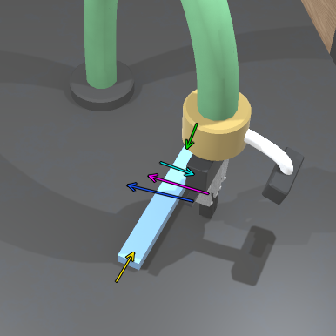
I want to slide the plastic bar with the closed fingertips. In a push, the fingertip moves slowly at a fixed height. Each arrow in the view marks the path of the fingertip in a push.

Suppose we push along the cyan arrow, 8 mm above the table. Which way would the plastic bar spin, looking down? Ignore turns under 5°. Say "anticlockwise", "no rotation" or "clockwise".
clockwise
